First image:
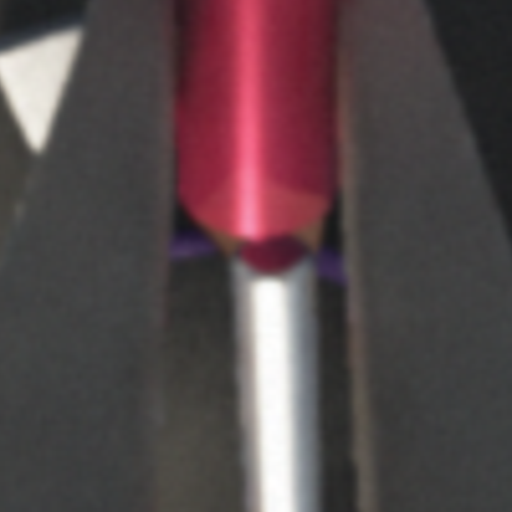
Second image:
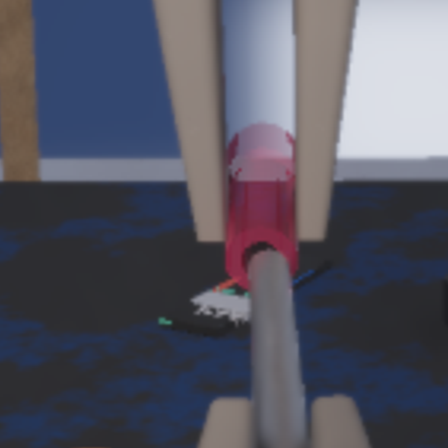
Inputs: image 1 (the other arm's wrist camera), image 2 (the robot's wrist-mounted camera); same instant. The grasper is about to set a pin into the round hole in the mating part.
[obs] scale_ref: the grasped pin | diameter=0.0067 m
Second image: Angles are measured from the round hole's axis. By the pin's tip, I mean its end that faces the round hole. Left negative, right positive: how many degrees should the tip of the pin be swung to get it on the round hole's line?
2°
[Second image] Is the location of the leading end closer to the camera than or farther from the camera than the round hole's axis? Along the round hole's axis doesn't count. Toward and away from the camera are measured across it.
closer
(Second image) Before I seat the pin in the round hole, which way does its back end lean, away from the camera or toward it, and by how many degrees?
Toward the camera, by 2 degrees.
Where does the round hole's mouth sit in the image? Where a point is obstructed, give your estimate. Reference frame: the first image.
[257, 186]
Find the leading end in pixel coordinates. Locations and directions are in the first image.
[273, 252]
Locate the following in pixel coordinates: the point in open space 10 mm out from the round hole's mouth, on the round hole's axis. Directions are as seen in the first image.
[257, 274]
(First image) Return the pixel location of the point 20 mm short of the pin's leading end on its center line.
[280, 419]
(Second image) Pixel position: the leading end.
[268, 266]
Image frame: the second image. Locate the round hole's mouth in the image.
[261, 260]
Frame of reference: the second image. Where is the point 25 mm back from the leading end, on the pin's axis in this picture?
[274, 341]
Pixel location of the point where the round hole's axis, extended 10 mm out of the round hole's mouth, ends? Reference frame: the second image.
[260, 288]
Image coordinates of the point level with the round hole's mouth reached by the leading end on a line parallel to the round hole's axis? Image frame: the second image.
[268, 250]
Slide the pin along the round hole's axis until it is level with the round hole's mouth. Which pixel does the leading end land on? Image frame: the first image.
[273, 200]
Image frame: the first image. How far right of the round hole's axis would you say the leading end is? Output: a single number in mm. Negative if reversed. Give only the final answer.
1.3
